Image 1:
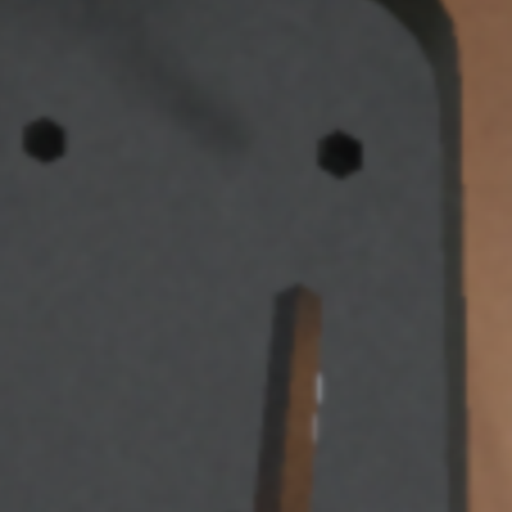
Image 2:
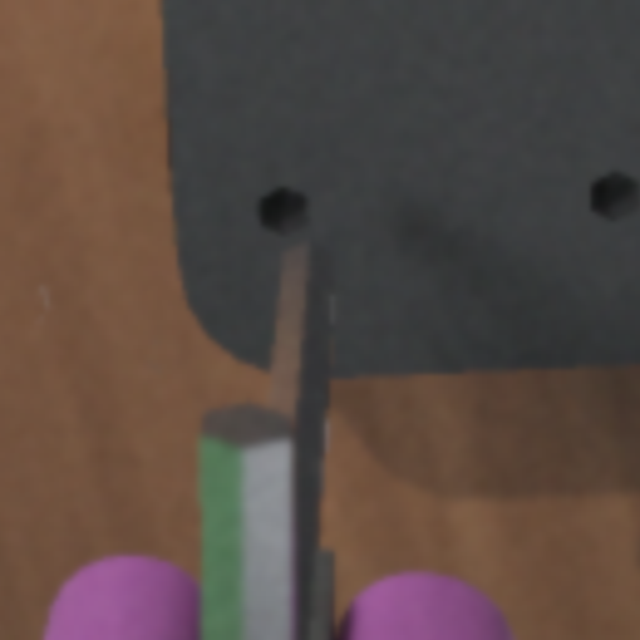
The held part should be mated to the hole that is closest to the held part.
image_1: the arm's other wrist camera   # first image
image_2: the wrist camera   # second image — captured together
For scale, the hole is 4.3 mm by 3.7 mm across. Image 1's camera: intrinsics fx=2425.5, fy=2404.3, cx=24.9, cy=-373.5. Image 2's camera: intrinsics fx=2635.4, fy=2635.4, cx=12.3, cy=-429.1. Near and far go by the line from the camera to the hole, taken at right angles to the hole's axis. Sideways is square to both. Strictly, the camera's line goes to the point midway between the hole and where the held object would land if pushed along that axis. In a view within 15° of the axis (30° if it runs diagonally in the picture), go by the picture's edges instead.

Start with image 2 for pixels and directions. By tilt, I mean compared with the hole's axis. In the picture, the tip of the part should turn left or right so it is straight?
left
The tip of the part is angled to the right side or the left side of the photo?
It is angled to the right side.
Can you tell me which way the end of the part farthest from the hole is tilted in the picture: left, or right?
Left
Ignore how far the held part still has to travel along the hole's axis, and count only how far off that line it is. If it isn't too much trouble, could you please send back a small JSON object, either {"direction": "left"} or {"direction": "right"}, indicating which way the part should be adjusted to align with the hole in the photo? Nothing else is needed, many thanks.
{"direction": "left"}
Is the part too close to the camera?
Yes.
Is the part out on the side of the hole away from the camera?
No
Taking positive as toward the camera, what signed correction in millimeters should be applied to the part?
-5.9 mm
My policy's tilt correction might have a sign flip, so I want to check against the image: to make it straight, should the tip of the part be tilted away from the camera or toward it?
The tip should be tilted toward the camera.
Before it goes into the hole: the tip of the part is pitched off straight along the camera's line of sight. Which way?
Away from the lens
